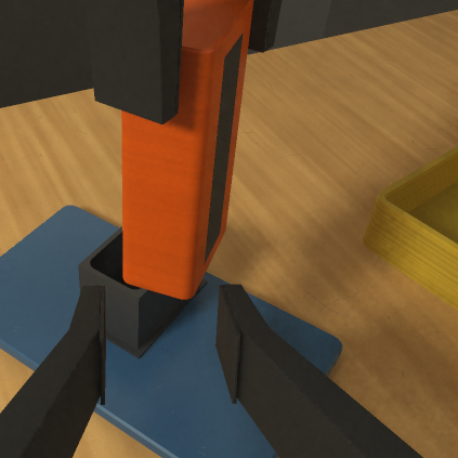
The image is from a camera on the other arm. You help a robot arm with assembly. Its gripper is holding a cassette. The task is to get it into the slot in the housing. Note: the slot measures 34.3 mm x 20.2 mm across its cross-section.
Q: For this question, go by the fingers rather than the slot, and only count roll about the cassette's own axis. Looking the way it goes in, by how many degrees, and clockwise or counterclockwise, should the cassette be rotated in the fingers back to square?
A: It should be rotated 14° clockwise back to square.
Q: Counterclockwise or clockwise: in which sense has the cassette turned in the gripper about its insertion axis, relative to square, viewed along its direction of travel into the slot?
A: Counterclockwise
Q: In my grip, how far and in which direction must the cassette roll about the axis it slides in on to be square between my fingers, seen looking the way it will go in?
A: 14° clockwise
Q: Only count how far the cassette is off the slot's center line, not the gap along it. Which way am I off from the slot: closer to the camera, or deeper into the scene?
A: Closer to the camera.
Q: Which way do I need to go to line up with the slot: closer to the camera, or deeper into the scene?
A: Deeper into the scene.
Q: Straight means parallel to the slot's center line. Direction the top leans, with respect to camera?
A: Away from the camera.
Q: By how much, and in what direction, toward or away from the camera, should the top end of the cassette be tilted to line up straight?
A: 3° toward the camera
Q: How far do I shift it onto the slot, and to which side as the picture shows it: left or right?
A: 9.8 mm to the left
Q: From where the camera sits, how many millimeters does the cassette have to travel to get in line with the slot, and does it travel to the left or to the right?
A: 9.8 mm, to the left
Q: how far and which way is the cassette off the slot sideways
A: 9.8 mm right
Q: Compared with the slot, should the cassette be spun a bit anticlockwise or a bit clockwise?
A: clockwise
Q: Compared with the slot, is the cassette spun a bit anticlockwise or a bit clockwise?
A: anticlockwise
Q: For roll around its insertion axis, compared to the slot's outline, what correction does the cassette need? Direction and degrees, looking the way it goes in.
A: Clockwise 14°
